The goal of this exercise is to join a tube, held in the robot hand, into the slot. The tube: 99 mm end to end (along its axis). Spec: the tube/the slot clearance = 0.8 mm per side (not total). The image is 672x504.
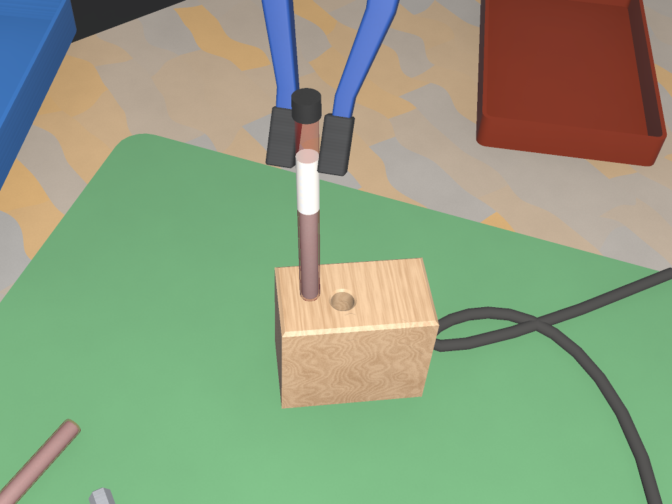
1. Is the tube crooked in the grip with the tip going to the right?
yes
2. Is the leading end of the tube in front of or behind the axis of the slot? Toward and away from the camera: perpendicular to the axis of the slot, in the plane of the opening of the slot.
in front
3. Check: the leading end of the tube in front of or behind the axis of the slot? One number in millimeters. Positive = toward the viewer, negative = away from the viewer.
3.4
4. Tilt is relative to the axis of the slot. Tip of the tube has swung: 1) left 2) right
2
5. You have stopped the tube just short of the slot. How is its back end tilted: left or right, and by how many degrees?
Left, 3°
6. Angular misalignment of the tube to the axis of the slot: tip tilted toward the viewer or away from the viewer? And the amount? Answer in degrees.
5° toward
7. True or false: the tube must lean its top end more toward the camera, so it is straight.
True
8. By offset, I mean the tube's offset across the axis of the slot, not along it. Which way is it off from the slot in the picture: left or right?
Left
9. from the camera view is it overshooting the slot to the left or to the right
to the left
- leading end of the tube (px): x=310, y=294
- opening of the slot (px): x=342, y=299
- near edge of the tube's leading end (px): x=309, y=301
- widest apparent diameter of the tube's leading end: 18 px
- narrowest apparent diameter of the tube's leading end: 13 px
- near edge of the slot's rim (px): x=342, y=309
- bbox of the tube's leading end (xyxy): [300, 288, 319, 301]
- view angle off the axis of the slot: 37°
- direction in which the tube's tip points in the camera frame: [-0.01, 0.71, 0.70]
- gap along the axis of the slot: 6.4 mm
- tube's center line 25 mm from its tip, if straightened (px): x=311, y=256
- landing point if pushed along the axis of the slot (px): x=309, y=304
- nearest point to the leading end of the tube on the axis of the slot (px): x=343, y=290
